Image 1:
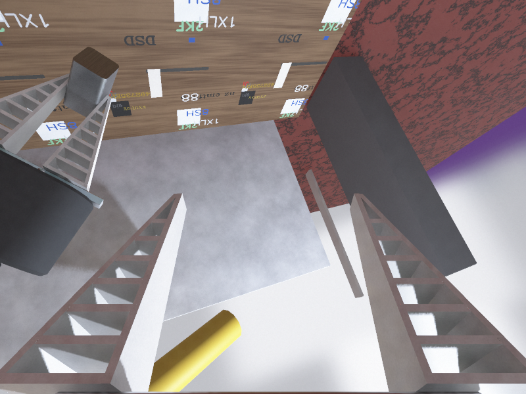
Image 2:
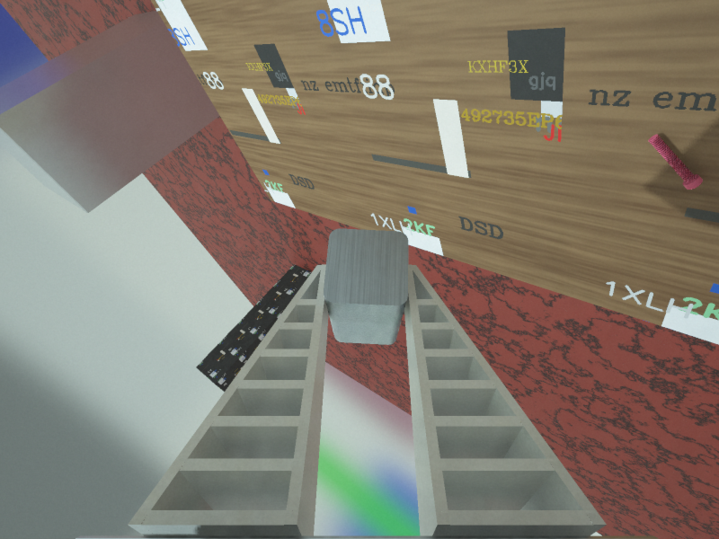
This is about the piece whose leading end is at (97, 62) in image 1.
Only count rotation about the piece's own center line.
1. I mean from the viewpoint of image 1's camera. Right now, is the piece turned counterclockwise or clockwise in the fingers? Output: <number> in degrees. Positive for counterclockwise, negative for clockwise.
3
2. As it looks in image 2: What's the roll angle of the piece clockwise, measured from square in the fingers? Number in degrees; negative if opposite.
3
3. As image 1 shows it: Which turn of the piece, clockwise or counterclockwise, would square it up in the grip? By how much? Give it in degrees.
Clockwise, 3°
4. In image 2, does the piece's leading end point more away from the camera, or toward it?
Away
